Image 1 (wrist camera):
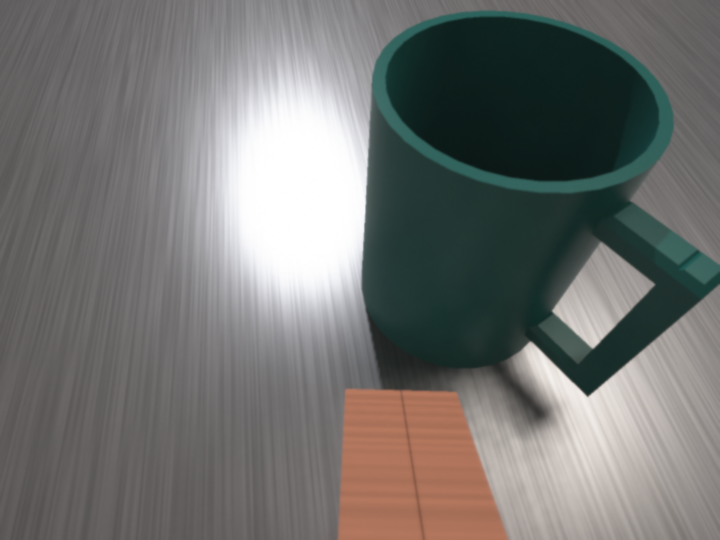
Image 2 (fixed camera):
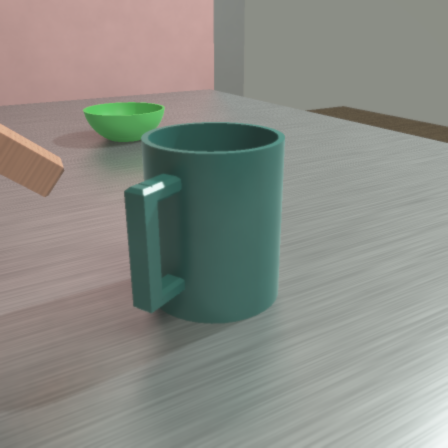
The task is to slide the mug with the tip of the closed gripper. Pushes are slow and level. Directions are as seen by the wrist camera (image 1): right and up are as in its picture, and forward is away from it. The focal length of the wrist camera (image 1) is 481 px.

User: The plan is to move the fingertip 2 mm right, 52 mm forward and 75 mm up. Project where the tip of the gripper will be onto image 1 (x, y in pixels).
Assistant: [390, 135]

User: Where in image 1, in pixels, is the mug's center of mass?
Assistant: [485, 230]

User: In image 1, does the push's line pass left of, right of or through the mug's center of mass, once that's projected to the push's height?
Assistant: Left of it

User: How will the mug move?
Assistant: It slides, and turns clockwise by about 40° (seen from above).
